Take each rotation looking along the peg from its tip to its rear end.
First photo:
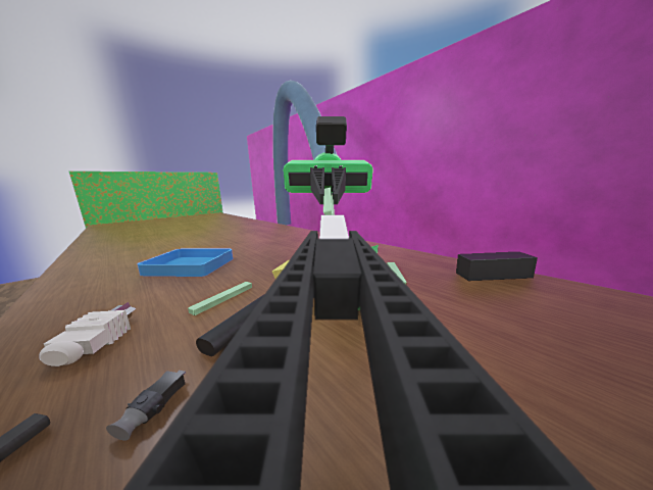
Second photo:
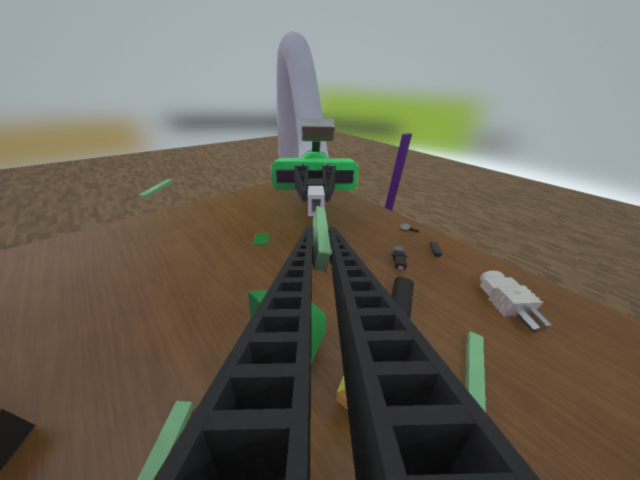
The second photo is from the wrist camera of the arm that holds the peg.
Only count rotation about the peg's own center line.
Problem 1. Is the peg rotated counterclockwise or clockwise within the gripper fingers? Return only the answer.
counterclockwise

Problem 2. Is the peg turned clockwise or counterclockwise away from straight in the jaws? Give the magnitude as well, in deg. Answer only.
15 degrees counterclockwise

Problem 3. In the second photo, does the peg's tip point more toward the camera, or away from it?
away
